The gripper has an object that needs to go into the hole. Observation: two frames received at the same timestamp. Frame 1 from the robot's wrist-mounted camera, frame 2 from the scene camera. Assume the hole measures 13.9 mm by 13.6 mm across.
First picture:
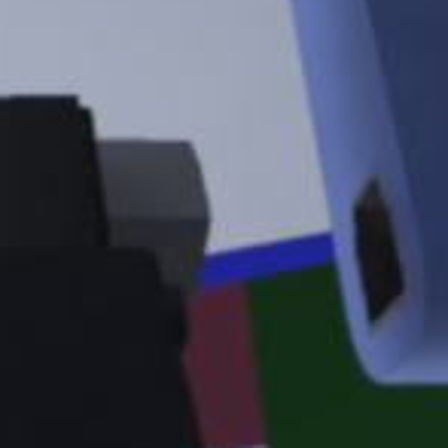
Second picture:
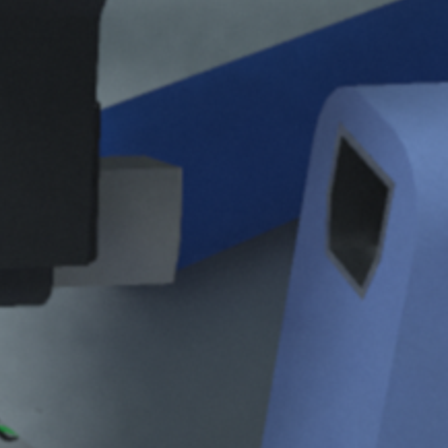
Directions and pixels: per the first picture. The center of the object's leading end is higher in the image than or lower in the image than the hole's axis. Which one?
higher
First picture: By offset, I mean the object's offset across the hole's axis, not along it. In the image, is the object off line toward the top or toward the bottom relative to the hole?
Toward the top
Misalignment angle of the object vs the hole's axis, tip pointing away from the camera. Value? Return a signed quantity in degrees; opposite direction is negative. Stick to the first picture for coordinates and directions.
1
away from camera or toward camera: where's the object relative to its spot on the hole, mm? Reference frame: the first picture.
toward camera, 4.3 mm
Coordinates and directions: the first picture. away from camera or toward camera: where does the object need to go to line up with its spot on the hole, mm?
away from camera, 4.3 mm
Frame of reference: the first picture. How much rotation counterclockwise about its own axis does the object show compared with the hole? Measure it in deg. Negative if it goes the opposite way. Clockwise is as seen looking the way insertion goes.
19
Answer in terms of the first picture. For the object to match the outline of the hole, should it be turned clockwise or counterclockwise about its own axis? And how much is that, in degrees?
clockwise, 19 degrees
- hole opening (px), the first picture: (375, 248)
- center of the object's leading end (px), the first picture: (195, 212)
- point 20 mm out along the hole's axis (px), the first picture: (195, 248)
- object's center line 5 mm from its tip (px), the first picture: (149, 211)
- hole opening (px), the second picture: (355, 215)
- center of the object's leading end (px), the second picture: (162, 219)
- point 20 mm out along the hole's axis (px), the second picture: (185, 223)
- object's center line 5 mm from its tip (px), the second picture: (119, 220)
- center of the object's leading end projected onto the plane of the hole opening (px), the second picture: (334, 211)
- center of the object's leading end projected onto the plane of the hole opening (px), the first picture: (384, 212)
